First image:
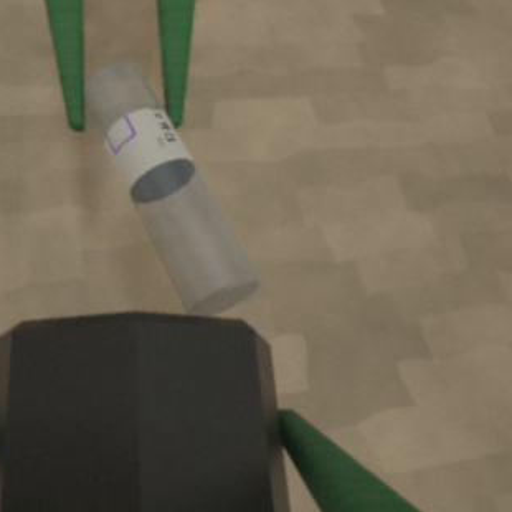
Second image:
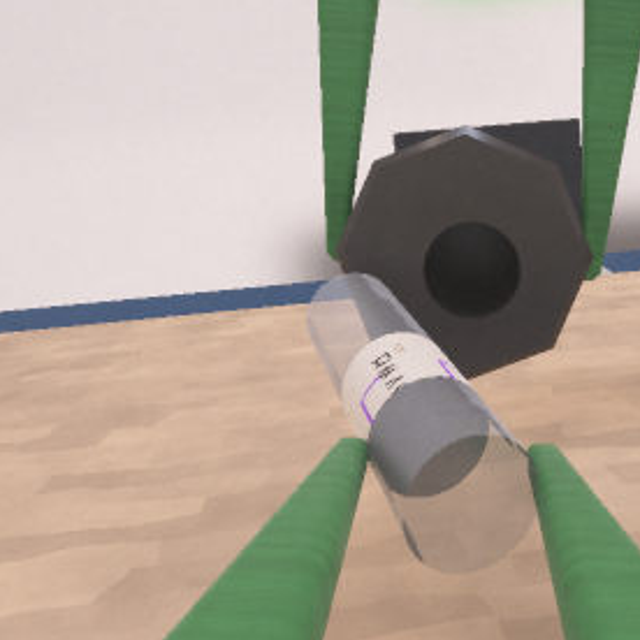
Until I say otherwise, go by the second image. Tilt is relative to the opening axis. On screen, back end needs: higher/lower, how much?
Higher, 7°
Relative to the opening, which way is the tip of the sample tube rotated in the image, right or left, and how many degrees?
Left, 22 degrees
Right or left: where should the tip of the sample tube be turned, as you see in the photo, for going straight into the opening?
right
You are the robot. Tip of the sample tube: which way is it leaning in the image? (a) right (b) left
b
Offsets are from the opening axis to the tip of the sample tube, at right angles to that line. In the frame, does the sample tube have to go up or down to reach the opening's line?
It has to go up in the frame.
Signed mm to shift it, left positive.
-32 mm
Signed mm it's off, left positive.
32 mm
